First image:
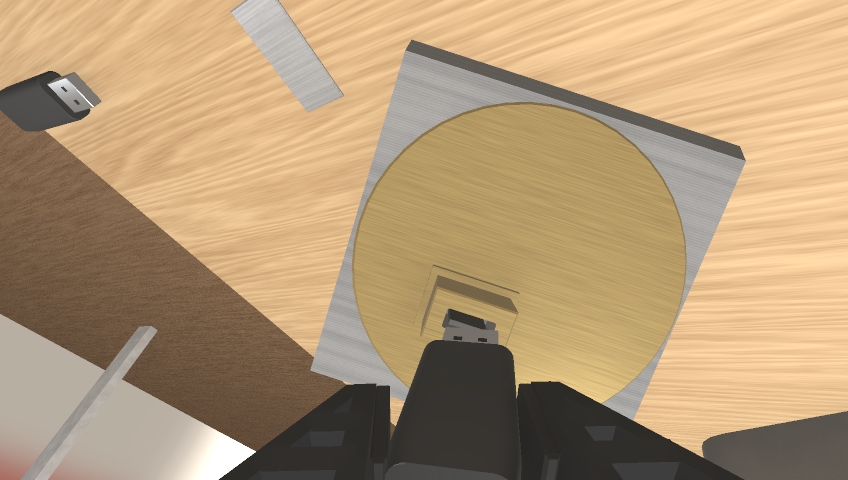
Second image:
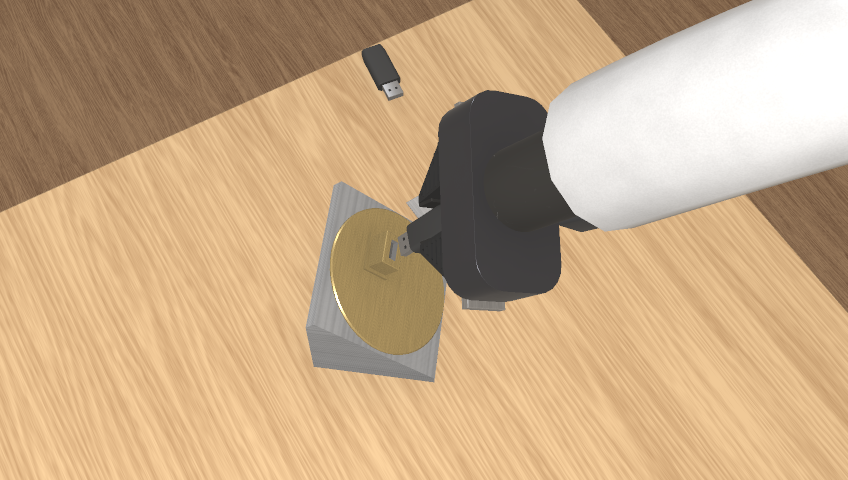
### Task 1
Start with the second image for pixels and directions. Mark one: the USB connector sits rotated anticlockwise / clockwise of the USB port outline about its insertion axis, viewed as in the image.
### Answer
anticlockwise
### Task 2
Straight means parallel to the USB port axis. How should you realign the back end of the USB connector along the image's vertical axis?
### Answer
Tilt it down
